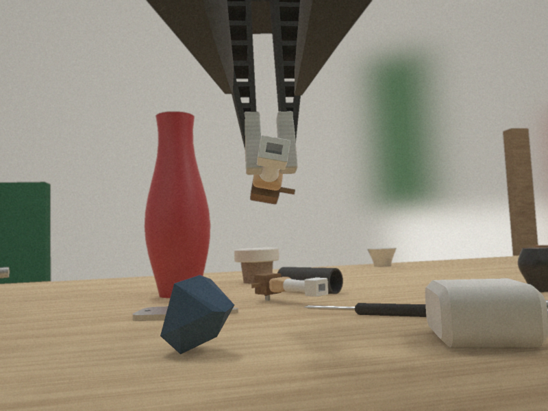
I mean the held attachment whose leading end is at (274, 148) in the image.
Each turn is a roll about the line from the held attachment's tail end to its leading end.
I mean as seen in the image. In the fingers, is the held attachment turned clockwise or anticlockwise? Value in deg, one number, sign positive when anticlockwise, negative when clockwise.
-12
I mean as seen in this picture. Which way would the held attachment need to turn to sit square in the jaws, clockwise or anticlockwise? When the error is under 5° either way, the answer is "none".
Anticlockwise
